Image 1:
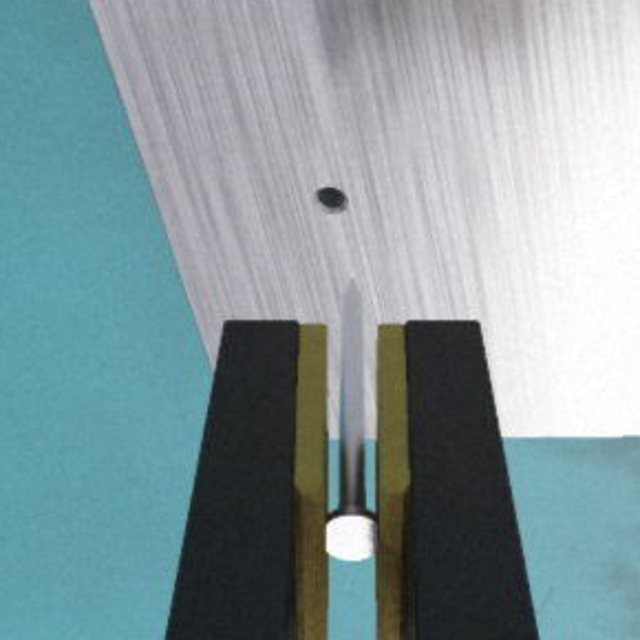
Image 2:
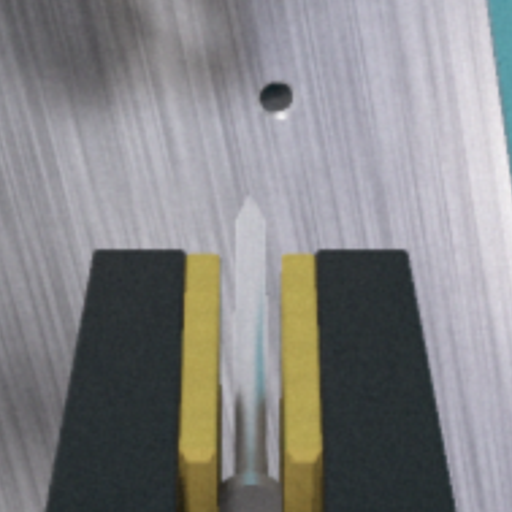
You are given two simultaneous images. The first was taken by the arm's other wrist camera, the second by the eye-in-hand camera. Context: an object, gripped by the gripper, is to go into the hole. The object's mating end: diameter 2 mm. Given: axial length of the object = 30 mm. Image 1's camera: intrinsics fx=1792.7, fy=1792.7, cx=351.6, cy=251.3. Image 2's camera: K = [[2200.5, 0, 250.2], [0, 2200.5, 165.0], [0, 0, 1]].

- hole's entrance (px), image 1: (330, 200)
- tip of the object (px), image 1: (352, 279)
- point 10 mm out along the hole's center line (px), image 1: (314, 279)
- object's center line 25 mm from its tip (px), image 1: (352, 489)
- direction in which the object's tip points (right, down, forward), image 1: [0.00, -0.60, 0.80]
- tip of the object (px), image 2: (250, 195)
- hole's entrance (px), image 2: (276, 99)
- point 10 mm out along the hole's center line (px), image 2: (297, 167)
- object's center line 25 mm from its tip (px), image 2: (250, 452)
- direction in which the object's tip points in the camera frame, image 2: [0.00, -0.60, 0.80]
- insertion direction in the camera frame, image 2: [-0.13, -0.49, 0.86]
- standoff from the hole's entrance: 11.0 mm
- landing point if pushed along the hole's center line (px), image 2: (230, 120)
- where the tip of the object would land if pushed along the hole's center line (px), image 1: (368, 192)
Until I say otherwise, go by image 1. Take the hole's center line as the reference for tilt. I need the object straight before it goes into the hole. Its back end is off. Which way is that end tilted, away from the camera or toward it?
Toward the camera.
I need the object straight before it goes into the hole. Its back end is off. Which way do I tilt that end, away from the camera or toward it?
Away from the camera.
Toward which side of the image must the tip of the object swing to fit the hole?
Right
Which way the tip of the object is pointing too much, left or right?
It points too much to the left.
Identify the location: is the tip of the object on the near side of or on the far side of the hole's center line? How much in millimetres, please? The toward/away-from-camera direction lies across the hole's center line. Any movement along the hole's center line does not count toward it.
near side, 1.9 mm
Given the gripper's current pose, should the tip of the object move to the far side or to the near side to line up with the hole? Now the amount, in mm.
far side, 1.9 mm
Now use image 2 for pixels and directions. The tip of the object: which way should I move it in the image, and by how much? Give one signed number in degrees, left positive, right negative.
9.2°
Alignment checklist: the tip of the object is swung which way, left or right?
right
